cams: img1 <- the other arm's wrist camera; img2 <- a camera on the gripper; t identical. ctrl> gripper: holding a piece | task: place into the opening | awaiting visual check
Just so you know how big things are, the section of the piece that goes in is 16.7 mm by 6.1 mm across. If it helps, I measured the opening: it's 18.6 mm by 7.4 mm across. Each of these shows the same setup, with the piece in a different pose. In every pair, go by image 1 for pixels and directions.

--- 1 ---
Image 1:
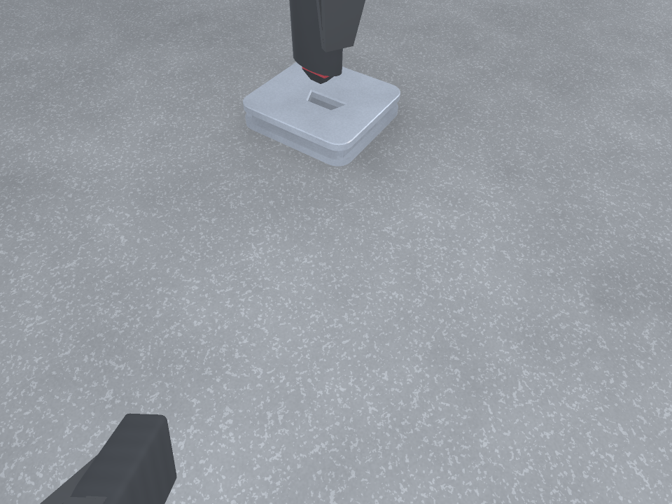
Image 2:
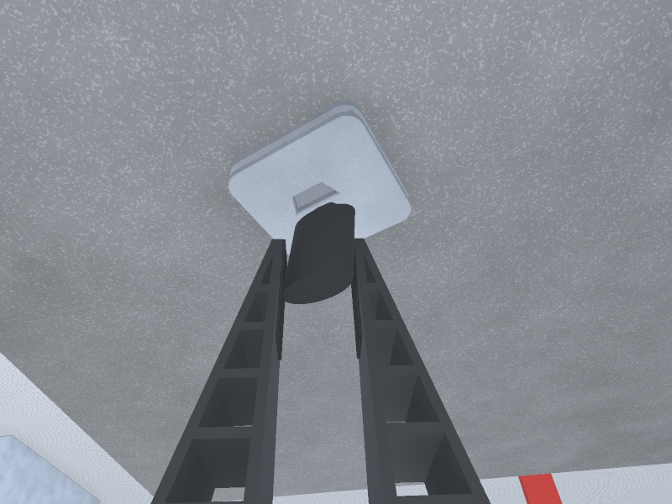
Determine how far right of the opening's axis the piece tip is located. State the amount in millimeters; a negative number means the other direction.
-3

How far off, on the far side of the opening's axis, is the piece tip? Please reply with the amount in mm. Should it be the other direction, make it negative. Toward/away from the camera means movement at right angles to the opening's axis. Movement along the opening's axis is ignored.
+4

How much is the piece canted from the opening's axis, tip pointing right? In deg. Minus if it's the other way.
0

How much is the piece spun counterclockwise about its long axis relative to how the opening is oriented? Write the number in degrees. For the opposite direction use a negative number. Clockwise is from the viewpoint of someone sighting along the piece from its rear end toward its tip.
-1

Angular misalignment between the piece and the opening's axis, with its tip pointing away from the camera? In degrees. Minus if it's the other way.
+7

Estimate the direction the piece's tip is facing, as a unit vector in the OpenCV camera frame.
[-0.02, 0.53, 0.85]

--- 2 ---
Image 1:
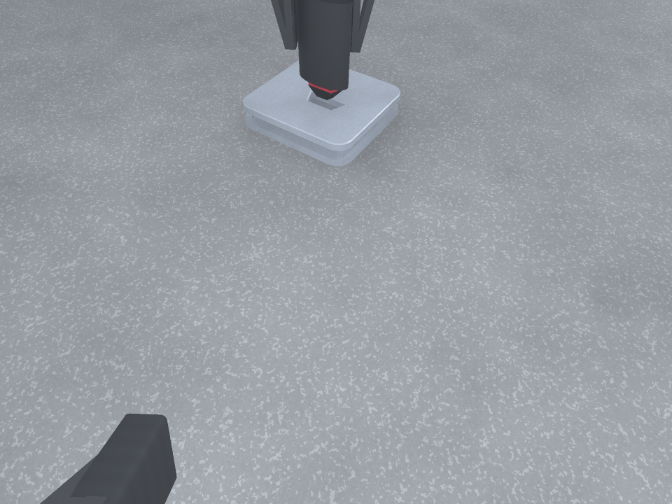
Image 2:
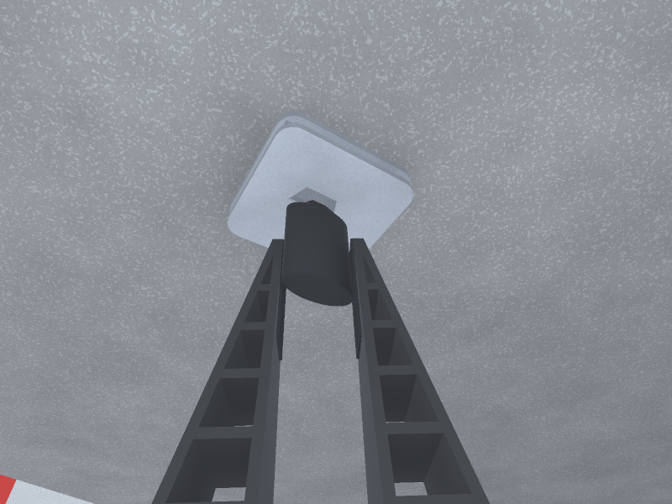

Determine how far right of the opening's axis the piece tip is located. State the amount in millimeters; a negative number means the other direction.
0

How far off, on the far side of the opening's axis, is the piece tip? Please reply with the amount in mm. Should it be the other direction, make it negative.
0

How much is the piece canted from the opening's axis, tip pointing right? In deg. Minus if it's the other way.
0

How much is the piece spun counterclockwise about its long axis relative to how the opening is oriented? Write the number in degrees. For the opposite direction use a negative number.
0

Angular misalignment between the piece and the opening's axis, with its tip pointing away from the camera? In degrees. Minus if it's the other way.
0

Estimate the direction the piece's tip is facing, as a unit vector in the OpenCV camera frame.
[-0.02, 0.63, 0.78]
